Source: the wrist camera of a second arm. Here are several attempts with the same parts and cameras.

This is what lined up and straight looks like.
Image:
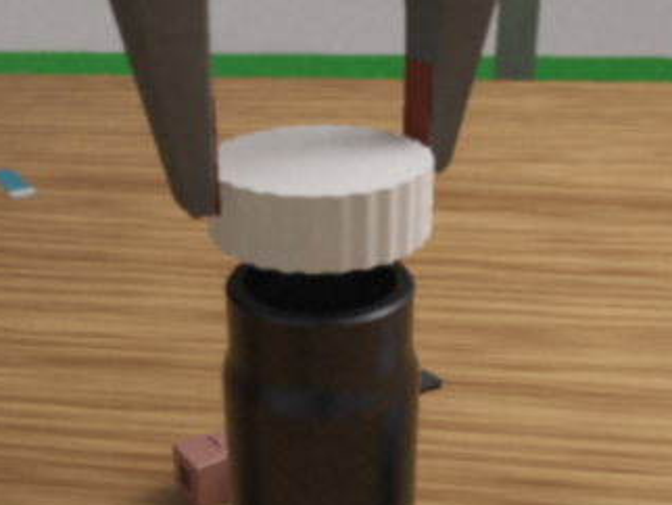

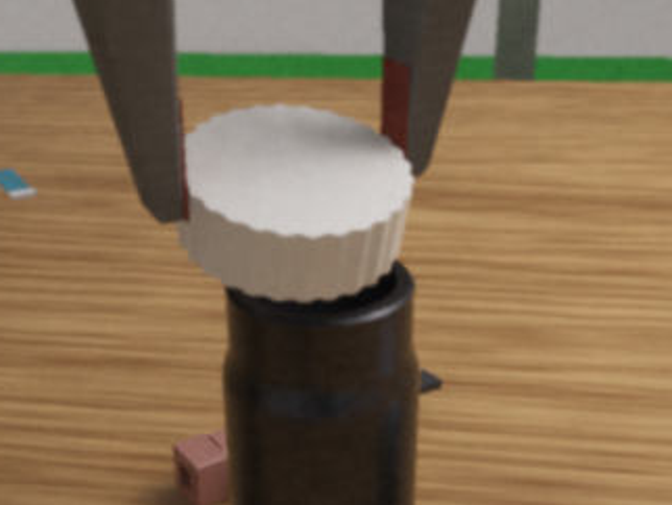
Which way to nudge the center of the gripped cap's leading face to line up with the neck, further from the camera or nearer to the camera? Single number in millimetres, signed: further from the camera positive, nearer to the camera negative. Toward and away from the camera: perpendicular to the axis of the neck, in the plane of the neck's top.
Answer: 3.4
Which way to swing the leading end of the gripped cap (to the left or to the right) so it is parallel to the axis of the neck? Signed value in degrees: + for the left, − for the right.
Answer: -7
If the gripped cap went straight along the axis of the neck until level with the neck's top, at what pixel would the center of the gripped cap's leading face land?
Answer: (289, 286)
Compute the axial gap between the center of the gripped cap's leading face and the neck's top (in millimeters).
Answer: 12.0 mm

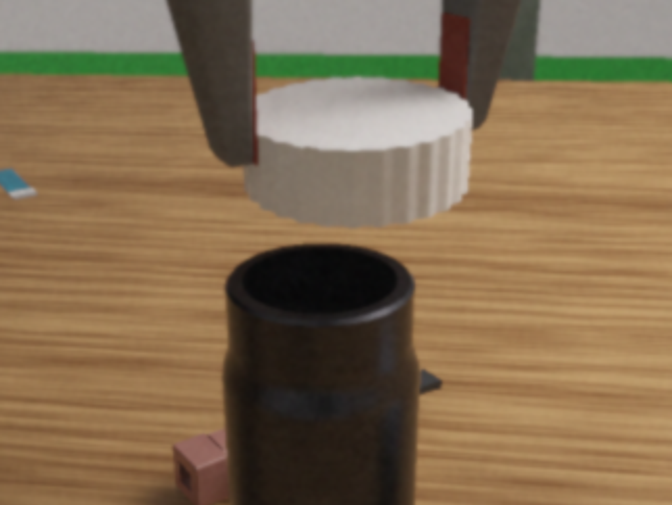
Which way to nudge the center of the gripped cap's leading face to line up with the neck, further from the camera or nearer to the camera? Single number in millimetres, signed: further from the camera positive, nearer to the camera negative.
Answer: -2.9
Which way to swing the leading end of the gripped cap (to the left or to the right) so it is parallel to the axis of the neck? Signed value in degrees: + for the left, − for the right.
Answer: 0
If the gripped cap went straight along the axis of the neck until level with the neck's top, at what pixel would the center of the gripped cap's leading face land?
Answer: (354, 272)
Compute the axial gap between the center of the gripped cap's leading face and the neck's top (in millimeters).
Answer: 18.6 mm

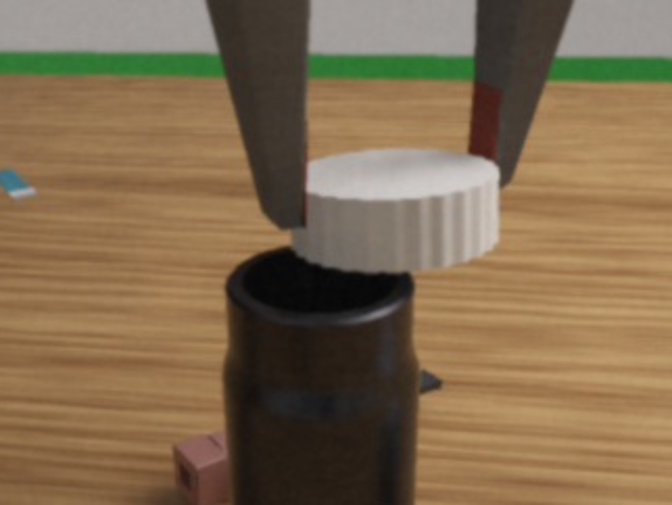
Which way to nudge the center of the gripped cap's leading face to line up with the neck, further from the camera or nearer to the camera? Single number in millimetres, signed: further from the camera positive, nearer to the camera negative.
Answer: -12.9
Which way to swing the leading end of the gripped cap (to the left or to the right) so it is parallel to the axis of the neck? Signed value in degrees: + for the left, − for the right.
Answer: 2
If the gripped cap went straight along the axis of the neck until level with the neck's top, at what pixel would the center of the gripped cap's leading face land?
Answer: (392, 251)
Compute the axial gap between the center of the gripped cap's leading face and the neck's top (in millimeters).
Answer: 3.0 mm

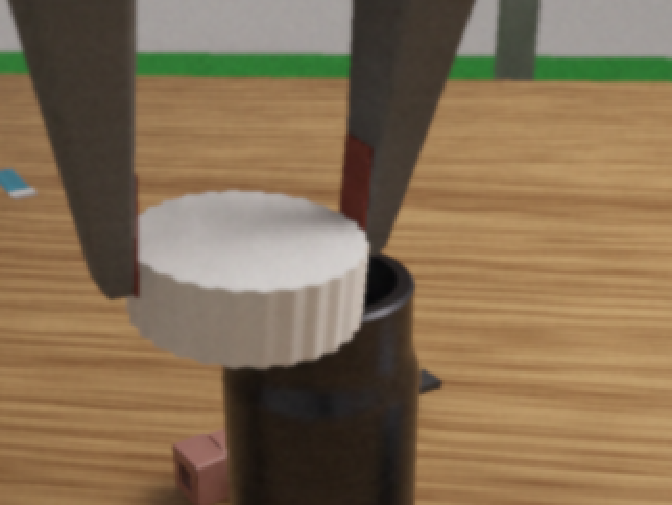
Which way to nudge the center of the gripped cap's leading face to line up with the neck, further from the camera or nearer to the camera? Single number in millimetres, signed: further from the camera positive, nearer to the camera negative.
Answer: 14.9
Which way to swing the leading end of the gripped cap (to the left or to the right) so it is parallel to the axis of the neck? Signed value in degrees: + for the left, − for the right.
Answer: -5
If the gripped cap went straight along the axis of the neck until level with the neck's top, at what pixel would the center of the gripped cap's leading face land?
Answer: (245, 316)
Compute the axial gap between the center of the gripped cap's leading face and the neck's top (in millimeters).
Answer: 1.9 mm

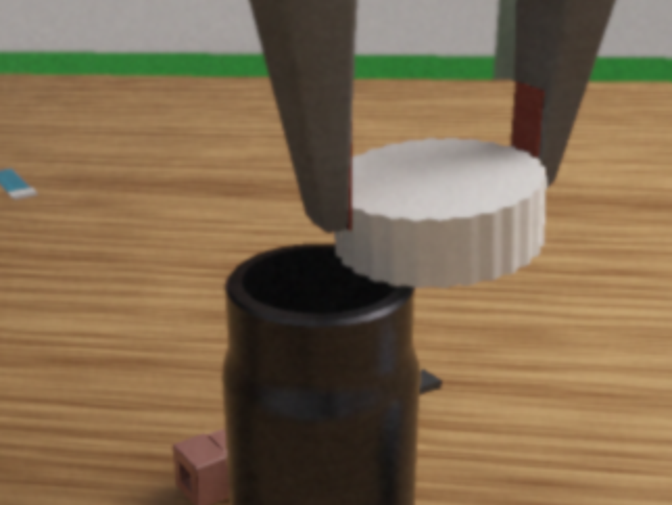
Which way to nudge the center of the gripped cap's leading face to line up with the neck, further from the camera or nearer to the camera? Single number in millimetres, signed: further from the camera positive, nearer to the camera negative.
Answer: -13.7
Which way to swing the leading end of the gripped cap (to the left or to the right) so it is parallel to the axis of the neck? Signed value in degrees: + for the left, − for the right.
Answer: 4
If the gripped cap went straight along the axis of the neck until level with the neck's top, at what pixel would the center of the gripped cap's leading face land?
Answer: (436, 251)
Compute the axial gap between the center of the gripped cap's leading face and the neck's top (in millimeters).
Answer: 2.8 mm

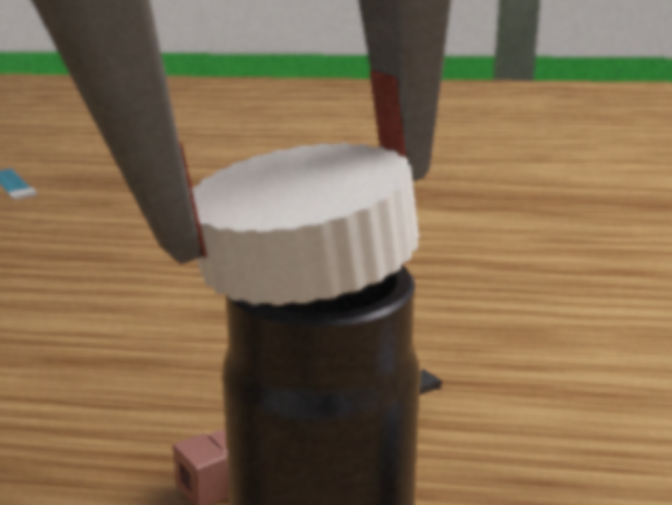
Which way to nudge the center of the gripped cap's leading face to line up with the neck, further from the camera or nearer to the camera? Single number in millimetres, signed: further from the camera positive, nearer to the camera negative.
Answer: 1.3
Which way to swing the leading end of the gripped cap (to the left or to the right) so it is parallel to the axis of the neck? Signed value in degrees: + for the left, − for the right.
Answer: 8
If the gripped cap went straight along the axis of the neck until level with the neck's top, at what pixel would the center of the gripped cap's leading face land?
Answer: (308, 281)
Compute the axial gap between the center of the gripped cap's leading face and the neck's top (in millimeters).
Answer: 6.3 mm
